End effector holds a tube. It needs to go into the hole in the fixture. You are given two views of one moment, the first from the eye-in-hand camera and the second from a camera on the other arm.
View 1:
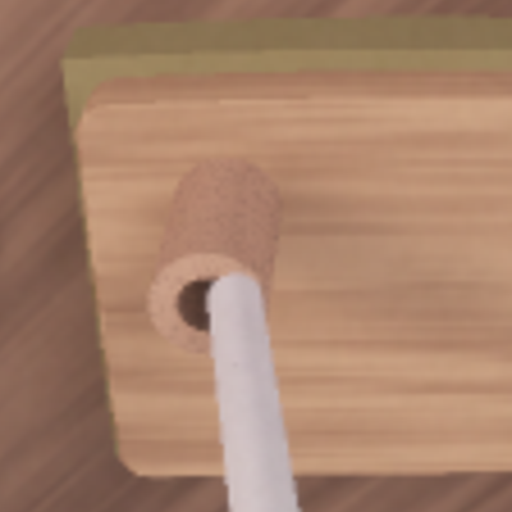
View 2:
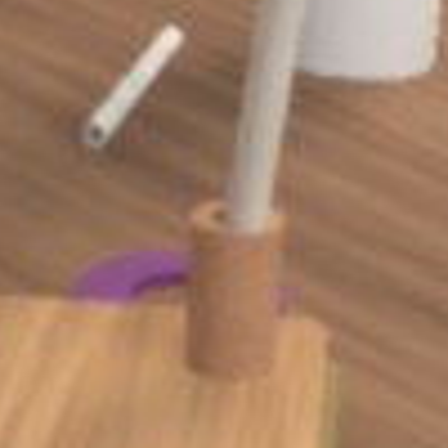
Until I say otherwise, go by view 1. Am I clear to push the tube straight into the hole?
Not yet. Swing the tube's tail end 7° left and 7° away from the camera, pivoting on its tip. Shift the tube 3.6 mm left and 2.4 mm away from the camera. Then guide it straight in.
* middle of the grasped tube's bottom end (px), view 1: (234, 298)
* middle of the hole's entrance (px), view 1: (208, 305)
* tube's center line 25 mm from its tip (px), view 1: (246, 381)
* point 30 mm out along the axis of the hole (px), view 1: (186, 429)
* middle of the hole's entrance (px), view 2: (237, 217)
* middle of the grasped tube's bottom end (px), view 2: (244, 222)
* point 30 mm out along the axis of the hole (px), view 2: (246, 63)
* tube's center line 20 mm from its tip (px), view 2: (260, 127)
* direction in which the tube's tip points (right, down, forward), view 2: [-0.15, 0.74, 0.66]
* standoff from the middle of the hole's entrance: 0.8 mm
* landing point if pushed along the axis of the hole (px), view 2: (244, 226)
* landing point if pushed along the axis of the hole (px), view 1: (235, 295)
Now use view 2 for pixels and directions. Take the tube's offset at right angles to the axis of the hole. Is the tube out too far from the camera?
No
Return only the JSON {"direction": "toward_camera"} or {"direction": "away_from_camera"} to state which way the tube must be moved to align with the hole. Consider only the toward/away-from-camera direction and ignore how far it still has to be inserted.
{"direction": "away_from_camera"}
